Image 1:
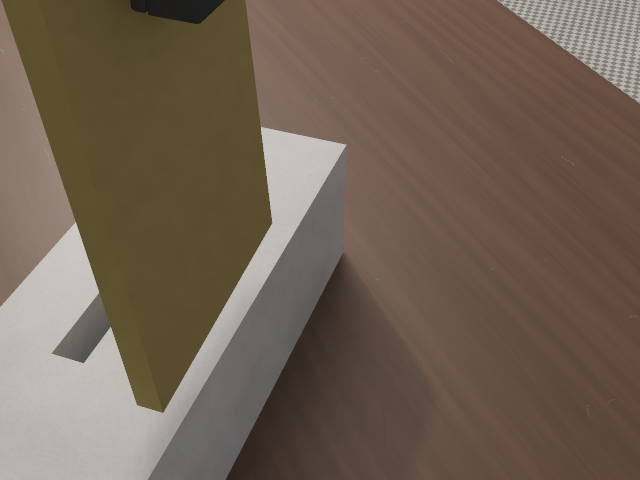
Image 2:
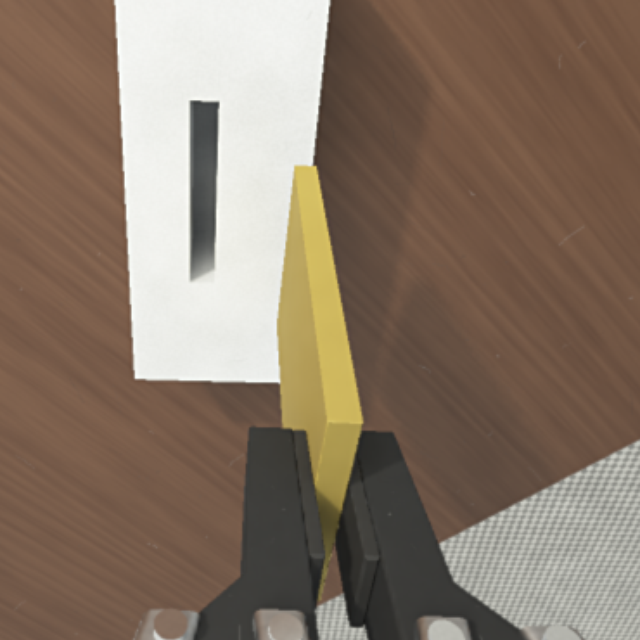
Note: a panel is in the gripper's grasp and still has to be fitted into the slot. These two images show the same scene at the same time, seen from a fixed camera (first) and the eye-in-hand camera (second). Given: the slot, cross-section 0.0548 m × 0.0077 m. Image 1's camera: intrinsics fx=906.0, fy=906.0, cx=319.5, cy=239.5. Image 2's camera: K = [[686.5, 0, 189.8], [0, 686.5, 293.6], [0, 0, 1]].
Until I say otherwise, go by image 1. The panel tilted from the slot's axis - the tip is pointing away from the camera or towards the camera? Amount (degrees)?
Away, 4 deg

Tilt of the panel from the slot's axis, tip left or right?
Right

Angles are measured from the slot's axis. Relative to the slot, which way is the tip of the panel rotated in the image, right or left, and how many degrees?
Right, 4 degrees

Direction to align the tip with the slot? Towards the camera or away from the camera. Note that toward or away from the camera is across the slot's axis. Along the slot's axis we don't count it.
Away
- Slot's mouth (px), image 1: (132, 272)
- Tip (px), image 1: (210, 306)
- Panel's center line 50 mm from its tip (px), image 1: (169, 108)
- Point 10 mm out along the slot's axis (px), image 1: (126, 239)
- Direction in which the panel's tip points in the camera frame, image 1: [0.05, 0.70, 0.71]
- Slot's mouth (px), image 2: (203, 198)
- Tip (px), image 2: (294, 251)
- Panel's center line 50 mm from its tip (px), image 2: (308, 380)
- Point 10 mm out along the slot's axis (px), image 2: (202, 214)
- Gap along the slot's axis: 8.7 mm
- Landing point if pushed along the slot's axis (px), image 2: (291, 237)
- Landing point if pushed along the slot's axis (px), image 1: (213, 336)

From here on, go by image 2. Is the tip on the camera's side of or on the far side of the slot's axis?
Far side

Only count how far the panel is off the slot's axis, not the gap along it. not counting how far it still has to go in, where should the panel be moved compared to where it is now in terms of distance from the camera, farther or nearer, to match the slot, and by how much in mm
nearer, 14.3 mm
